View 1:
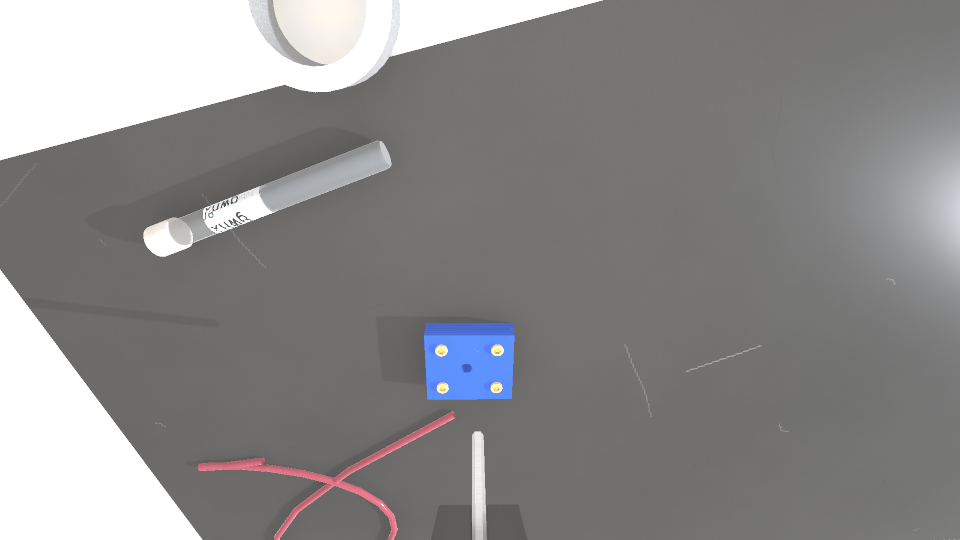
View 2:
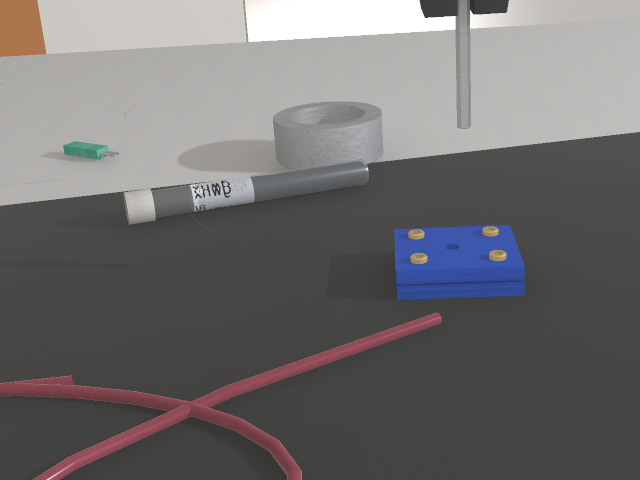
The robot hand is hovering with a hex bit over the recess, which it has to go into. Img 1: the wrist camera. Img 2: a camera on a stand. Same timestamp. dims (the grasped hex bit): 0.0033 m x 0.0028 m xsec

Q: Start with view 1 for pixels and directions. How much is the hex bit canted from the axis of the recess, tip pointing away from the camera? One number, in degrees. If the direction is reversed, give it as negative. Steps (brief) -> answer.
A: If it were straight, the hex bit would be seen about 45° from end-on
It's seen about 46° from end-on
Its rear end leans 46 - 45 = 1° away from the camera, so its tip points toward the camera
So: -1
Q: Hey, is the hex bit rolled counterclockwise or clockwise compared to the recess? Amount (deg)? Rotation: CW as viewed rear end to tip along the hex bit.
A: Unclear from this view: probably between 3 deg clockwise and 27 deg counterclockwise. A closer look or another angle would help.
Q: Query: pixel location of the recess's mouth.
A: (466, 368)
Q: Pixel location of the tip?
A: (477, 434)
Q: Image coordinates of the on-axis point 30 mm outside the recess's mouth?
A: (465, 436)
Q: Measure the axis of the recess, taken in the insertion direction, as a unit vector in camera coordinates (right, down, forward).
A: [0.00, -0.42, 0.91]
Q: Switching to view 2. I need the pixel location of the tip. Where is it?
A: (464, 127)
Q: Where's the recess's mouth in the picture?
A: (451, 246)
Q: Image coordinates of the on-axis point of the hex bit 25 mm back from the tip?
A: (462, 18)
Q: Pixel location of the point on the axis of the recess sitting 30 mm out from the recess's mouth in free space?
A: (450, 127)
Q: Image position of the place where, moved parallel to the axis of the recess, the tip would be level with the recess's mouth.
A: (465, 245)
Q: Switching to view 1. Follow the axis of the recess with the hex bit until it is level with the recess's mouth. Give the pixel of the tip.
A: (476, 367)
